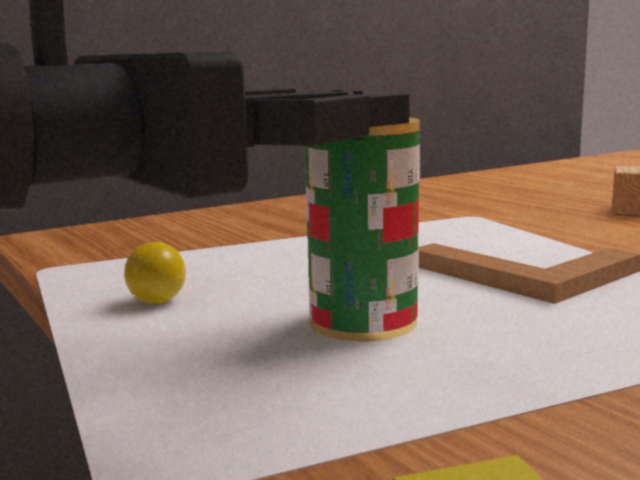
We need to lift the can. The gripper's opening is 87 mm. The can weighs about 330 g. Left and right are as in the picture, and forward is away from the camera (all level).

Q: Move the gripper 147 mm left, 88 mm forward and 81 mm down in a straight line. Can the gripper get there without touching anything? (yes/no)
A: yes
